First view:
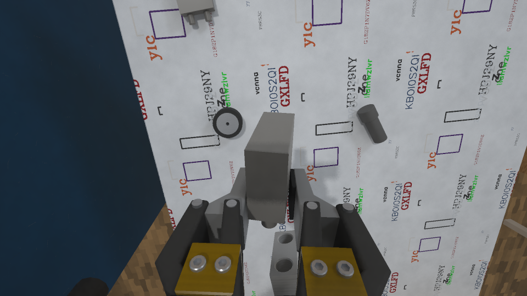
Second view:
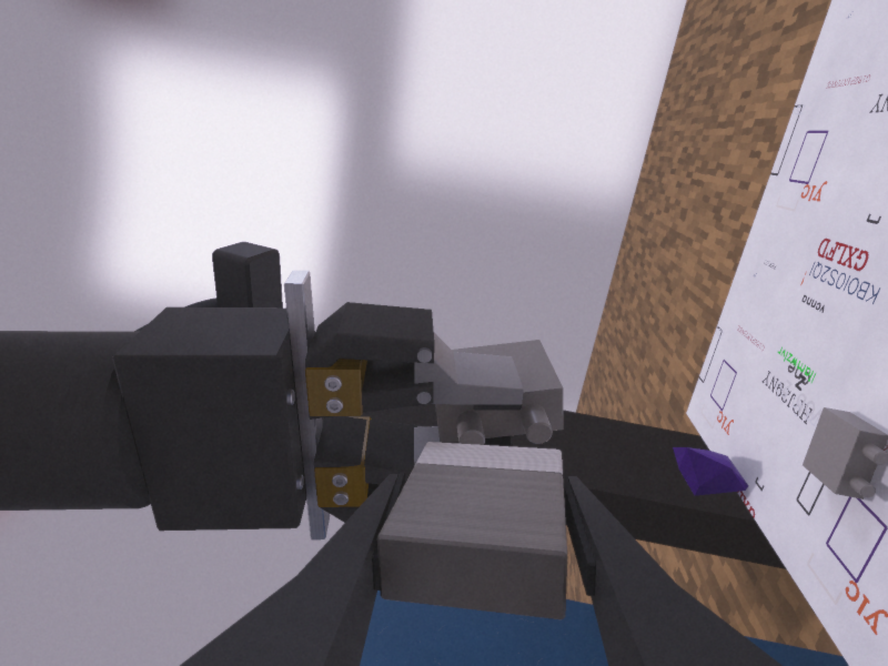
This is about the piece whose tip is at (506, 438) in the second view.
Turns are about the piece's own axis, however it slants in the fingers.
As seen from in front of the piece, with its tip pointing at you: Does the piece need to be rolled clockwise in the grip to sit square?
yes
